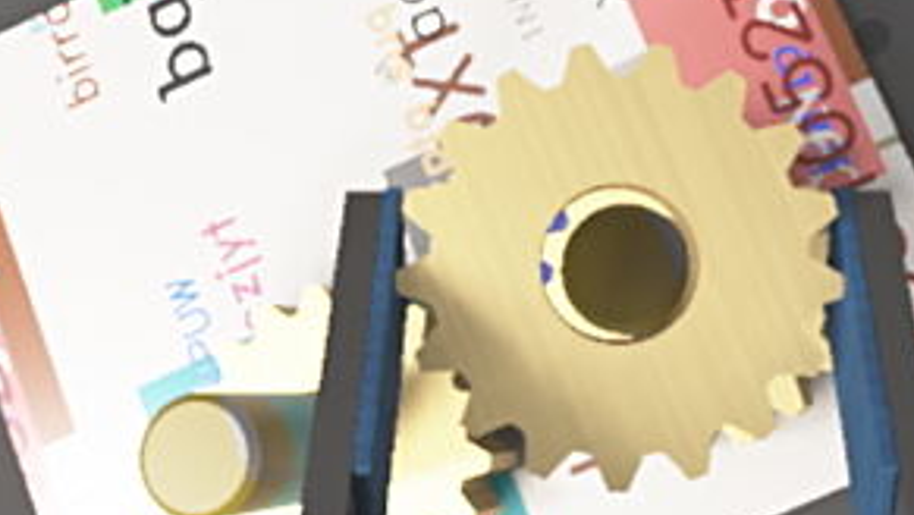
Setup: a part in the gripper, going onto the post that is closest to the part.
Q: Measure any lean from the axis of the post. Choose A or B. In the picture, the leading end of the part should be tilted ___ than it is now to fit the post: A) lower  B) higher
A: A

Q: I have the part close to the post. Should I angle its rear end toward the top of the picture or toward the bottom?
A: Top

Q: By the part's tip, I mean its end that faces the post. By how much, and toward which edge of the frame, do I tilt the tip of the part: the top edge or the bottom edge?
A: 3° toward the bottom edge

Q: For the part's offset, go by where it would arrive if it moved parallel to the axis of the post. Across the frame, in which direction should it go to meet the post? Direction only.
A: left

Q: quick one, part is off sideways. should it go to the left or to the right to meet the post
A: to the left

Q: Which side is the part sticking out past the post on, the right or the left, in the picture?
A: right

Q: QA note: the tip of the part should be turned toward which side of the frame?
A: Right

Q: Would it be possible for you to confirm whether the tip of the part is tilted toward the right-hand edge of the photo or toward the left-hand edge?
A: It is tilted toward the left-hand edge.

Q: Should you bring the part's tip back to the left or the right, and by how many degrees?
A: The right, 11°
